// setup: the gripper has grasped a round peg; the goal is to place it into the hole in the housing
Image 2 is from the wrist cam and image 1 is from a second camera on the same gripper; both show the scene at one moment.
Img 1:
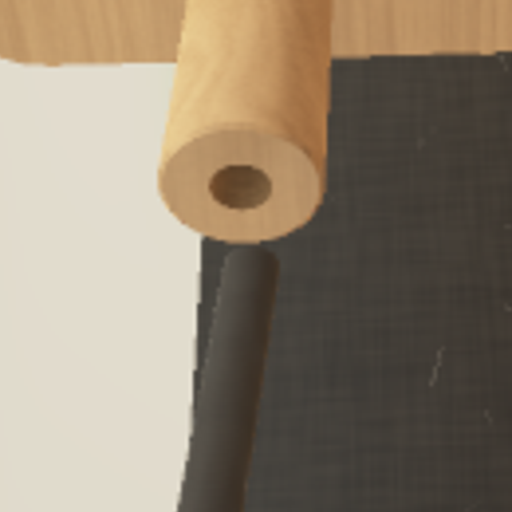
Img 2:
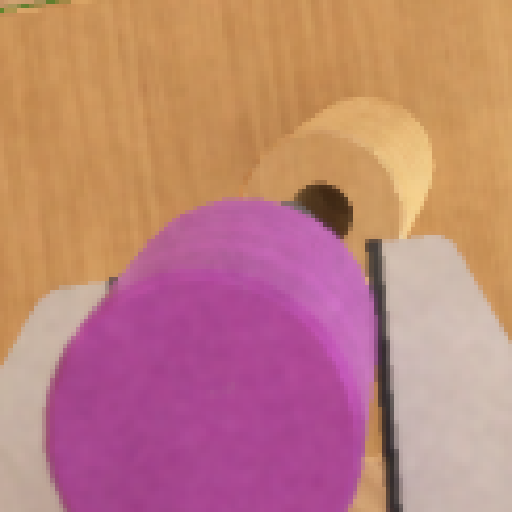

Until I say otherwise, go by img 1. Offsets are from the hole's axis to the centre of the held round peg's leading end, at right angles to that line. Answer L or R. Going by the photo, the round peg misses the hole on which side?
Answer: R
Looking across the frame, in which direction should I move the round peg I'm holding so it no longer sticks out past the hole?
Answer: To the left.
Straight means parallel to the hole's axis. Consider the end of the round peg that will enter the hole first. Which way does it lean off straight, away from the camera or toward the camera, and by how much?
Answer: Away from the camera, 2°
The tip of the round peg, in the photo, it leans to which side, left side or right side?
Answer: right
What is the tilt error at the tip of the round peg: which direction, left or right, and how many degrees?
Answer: Right, 3°
